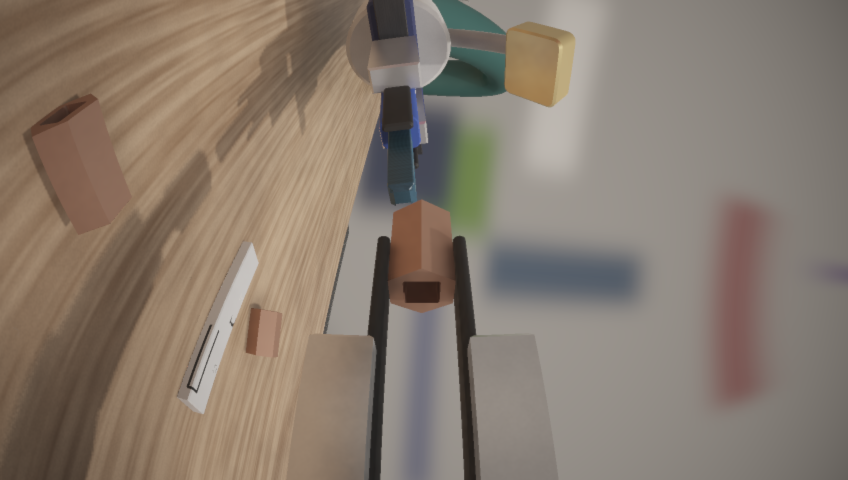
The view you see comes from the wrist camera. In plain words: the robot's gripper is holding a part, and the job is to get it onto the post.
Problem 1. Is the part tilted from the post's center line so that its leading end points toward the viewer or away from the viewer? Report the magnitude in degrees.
5° away
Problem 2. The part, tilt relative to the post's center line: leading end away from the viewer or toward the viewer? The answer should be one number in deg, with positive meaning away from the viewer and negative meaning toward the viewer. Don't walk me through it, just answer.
5
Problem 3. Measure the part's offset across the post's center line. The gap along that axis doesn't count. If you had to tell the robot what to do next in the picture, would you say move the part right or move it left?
I'd say move it left.
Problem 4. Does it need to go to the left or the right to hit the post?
left
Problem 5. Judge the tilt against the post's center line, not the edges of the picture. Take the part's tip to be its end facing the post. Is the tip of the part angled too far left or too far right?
Too far right
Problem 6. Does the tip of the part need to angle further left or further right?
Further left
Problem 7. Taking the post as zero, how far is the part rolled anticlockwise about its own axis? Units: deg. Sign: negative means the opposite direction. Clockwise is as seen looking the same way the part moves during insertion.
-6
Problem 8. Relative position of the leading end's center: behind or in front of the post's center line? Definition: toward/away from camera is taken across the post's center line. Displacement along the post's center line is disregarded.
In front
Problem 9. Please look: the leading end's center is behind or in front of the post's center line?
In front
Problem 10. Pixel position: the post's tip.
(402, 197)
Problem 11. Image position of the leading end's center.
(421, 223)
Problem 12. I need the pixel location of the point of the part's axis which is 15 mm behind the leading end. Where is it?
(421, 258)
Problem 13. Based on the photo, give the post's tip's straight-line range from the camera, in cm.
12.5 cm
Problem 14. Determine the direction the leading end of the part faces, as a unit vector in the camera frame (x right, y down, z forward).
[-0.01, -0.71, 0.70]
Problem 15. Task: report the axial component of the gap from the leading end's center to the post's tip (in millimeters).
13.8
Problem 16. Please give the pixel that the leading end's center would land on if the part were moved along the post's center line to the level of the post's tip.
(419, 194)
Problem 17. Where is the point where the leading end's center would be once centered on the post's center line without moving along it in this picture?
(403, 226)
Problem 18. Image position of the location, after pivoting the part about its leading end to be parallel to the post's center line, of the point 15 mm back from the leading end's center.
(424, 261)
